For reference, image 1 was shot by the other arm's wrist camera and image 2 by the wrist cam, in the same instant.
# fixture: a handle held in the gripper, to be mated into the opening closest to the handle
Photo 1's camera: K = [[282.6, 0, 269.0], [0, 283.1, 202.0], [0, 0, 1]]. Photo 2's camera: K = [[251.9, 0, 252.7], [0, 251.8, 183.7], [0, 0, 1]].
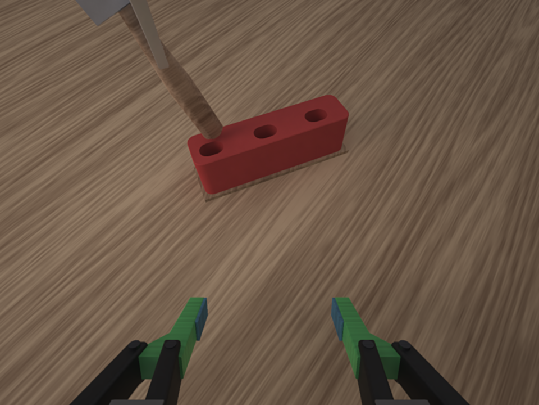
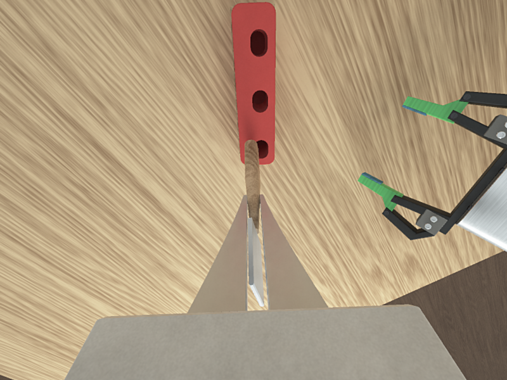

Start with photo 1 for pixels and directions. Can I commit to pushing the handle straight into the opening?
Not yet. Swing the handle's rear end 16° right, pivoting on its leading end. Twist it 10° clockwise, as seen from its rear end. Shift the handle 6.0 mm left and 9.2 mm to the near side. Then guide it straight in.
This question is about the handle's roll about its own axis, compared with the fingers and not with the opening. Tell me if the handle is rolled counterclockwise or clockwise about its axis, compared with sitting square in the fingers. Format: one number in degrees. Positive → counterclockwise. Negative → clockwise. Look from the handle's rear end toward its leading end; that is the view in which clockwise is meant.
10
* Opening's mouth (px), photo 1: (211, 148)
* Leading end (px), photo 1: (215, 134)
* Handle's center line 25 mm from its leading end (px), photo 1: (198, 110)
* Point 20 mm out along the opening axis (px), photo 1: (204, 127)
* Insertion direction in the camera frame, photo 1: [0.05, 0.55, 0.84]
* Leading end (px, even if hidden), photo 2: (251, 144)
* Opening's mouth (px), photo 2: (261, 149)
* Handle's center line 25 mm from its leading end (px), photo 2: (252, 162)
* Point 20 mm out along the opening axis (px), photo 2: (262, 158)
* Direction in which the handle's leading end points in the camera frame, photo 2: [-0.03, -0.71, 0.71]
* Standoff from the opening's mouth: 3.9 mm
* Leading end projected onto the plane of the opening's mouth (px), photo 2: (251, 143)
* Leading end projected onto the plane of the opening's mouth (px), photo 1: (216, 138)
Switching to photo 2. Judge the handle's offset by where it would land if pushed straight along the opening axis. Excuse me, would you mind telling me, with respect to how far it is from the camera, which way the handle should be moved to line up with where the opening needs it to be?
Farther from the camera
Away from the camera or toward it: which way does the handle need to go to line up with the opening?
away
